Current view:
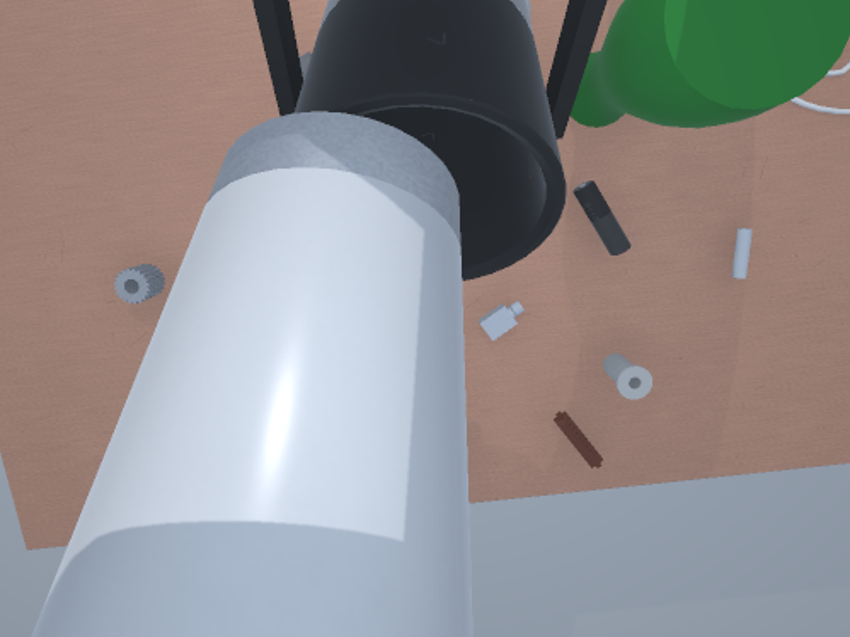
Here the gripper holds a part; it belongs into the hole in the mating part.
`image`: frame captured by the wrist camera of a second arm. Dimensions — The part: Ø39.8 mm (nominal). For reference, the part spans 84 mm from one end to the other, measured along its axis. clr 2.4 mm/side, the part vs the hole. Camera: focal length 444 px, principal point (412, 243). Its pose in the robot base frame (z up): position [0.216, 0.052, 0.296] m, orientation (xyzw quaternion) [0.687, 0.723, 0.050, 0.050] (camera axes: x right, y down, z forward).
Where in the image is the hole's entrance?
(419, 214)

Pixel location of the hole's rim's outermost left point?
(294, 201)

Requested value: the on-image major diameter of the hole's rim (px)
252 px

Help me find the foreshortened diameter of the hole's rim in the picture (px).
164 px

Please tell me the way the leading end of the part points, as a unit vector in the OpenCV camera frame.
[0.04, -0.81, 0.58]

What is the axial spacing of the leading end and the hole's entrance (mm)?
0.1 mm

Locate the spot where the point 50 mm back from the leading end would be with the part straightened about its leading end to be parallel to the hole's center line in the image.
(285, 546)

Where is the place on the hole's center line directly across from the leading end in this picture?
(419, 215)

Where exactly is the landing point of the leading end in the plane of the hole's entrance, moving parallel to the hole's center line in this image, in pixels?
(344, 197)

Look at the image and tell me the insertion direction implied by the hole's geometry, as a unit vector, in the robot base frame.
[-0.73, 0.00, -0.69]

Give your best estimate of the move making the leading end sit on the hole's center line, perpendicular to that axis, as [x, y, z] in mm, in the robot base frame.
[2.5, 13.2, -2.6]

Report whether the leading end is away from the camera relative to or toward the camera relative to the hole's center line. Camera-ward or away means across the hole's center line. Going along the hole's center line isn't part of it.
Toward

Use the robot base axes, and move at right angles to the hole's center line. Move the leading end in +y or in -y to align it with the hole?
+y

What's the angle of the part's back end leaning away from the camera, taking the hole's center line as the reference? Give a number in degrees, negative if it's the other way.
0

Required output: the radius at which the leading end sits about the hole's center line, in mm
13.7 mm
